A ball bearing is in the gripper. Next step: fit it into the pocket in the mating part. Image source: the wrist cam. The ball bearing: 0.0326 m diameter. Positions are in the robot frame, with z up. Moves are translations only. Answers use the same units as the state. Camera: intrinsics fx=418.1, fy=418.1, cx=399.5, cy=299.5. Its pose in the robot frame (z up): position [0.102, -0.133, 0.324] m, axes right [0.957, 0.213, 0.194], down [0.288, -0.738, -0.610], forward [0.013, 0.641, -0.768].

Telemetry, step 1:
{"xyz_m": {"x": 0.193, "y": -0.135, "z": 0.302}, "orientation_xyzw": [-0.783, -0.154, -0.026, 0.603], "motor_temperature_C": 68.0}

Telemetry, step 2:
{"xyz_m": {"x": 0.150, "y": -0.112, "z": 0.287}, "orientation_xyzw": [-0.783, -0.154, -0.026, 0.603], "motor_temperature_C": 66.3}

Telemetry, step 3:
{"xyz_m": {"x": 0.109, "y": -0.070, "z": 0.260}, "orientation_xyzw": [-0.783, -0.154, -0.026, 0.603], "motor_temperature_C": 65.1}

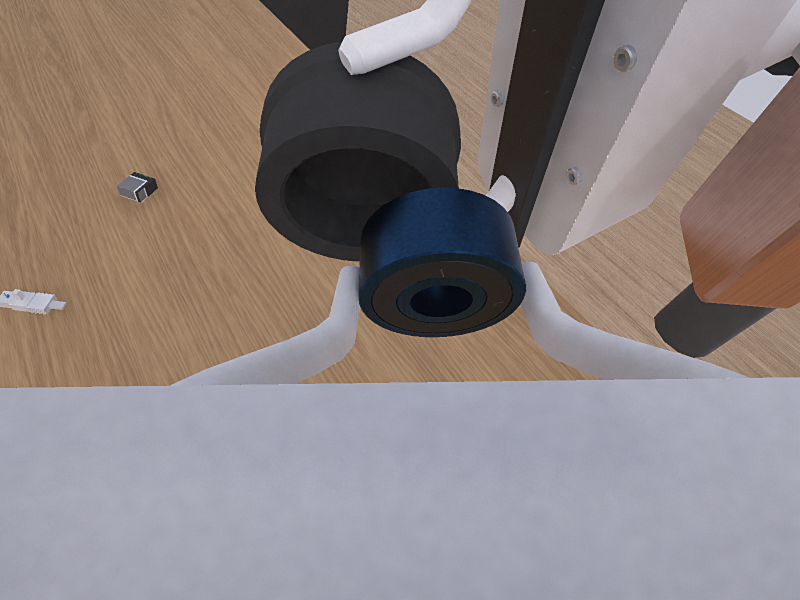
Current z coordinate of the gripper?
0.260
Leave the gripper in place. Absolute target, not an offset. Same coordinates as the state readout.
{"x": 0.109, "y": -0.070, "z": 0.260}
